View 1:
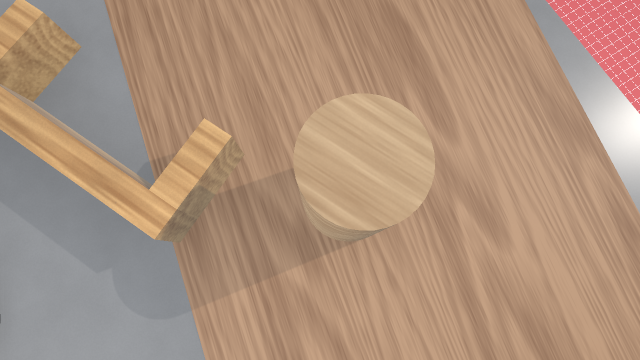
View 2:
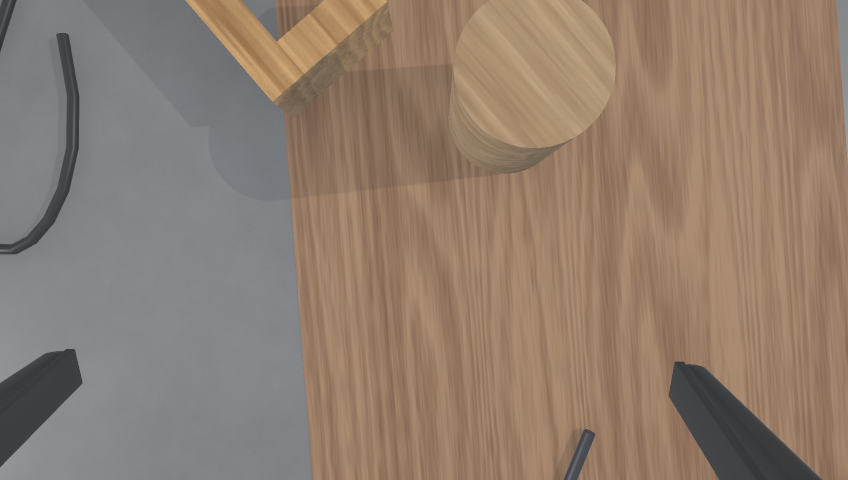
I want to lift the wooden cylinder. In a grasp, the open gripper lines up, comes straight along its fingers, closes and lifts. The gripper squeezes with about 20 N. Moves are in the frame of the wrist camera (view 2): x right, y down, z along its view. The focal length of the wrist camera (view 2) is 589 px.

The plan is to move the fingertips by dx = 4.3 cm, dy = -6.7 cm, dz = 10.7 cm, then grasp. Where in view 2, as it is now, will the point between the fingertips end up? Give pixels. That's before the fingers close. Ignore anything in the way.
[526, 105]

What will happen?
It's held firmly, and lifts cleanly.

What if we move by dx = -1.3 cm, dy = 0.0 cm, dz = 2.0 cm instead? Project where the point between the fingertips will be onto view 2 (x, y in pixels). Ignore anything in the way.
[314, 349]
